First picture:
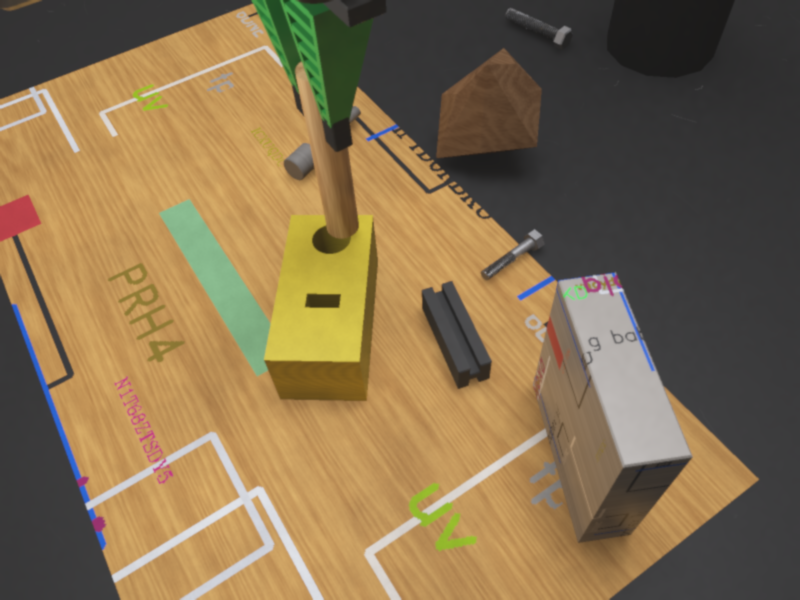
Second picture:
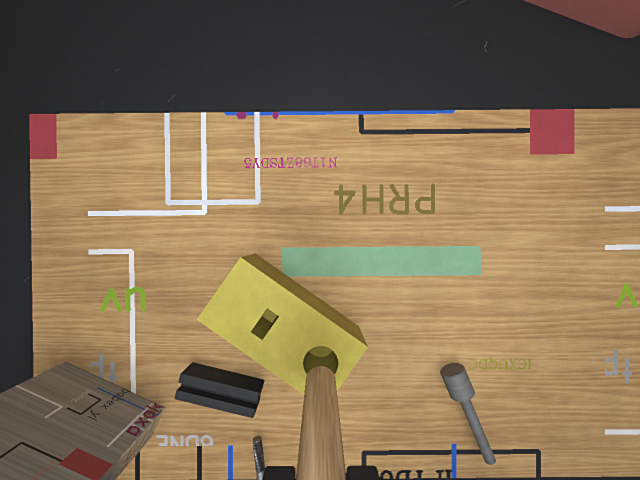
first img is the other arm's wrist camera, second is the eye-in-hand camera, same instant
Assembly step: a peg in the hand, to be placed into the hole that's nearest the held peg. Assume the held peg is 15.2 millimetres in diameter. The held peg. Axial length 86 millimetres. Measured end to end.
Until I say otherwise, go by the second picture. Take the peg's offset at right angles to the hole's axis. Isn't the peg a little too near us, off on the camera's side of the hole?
No
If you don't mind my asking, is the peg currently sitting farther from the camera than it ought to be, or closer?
farther
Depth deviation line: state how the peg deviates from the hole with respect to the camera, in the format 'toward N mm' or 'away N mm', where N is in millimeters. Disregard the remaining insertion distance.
away 6.9 mm
